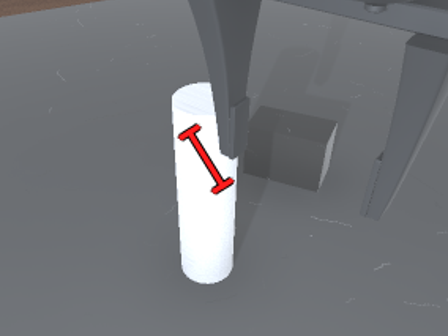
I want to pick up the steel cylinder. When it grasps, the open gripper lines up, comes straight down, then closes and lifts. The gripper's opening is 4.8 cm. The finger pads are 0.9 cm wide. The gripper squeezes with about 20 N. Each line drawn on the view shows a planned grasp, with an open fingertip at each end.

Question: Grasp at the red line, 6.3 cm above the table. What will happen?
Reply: A finger hits the steel cylinder on the way in.
